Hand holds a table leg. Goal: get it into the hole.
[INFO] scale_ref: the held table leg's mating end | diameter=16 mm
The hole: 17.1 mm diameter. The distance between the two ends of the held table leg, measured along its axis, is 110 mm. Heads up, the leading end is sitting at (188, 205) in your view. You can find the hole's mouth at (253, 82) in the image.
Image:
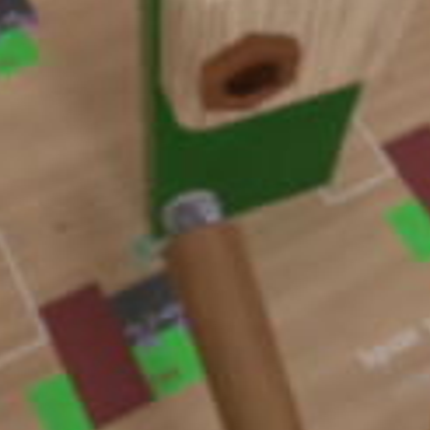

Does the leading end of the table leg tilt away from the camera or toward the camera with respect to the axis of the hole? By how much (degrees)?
0°
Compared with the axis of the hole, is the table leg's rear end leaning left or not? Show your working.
Leading end at (188, 205)
50 mm back along its center line: (246, 378)
If it were straight, that would be at (257, 374)
The difference has a component of 11.9 px left
At about 3.95 px/mm, that's 11.9 / 3.95 = 3.0 mm
Its rear end leans asin(3.0 / 50) = 3° that way, so its leading end points right
Answer: yes
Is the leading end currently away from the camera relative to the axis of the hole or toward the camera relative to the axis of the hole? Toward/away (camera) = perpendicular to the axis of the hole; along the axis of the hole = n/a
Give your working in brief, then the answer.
Leading end at (188, 205), hole at (253, 82)
Gap along the axis ≈ 21.1 mm
Pushed straight in, it lands at (163, 142)
Its miss has a component of 19.2 px away from the camera
Scale that way ≈ 1.67 px/mm
Offset = 19.2 / 1.67 = 11.5 mm
Answer: away
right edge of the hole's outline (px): (281, 69)
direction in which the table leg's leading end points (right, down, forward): [-0.27, -0.83, 0.48]
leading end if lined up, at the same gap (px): (283, 145)
